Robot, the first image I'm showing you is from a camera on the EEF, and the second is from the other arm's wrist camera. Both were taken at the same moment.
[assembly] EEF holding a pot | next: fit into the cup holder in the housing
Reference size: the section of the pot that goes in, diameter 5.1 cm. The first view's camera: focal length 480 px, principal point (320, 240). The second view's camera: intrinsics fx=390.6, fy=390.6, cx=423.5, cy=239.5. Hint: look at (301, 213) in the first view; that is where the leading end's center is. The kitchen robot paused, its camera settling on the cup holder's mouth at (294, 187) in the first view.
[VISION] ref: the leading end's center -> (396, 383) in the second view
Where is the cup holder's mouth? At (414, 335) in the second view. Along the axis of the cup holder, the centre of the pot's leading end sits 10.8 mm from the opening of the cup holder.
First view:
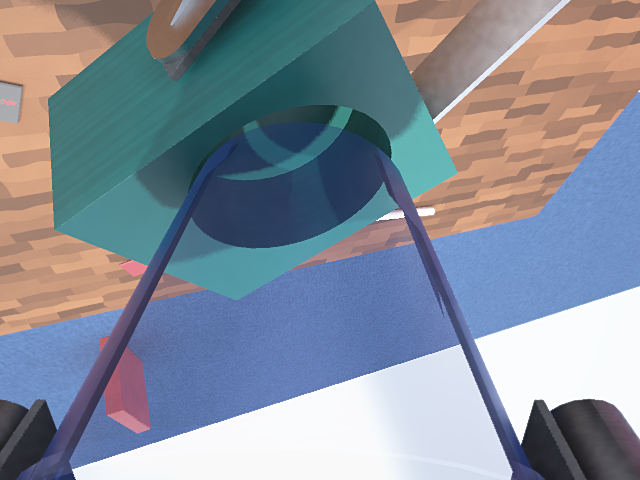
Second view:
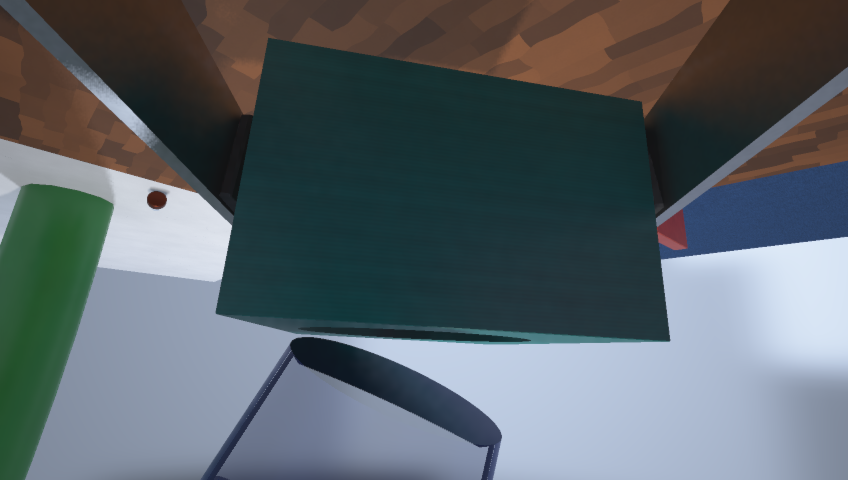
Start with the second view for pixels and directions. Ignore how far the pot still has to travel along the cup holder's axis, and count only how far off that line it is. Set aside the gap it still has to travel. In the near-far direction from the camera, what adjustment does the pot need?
Move it farther from the camera.

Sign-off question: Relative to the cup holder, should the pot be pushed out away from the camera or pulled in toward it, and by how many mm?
Out away from the camera, 1 mm

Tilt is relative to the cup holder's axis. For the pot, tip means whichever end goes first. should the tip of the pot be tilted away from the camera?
yes

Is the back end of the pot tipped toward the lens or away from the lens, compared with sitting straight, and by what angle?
Away from the lens, 8°

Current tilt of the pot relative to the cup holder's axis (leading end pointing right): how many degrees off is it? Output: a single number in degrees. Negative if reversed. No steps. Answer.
20

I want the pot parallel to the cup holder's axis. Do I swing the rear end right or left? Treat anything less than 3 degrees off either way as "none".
Right
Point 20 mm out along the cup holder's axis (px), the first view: (318, 251)
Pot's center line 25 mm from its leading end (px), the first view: (298, 297)
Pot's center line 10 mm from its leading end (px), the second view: (378, 425)
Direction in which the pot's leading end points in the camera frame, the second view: [0.40, -0.91, 0.14]
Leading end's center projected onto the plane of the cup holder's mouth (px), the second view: (399, 334)
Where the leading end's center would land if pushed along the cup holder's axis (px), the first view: (288, 180)

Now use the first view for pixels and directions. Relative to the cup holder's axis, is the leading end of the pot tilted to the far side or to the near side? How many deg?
Far side, 15 degrees

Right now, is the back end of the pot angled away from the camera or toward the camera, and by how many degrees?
Toward the camera, 15 degrees

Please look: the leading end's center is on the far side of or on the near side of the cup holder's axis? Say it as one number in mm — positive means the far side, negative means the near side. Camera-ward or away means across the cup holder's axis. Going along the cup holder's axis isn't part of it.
-4

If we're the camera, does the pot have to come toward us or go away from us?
away from us
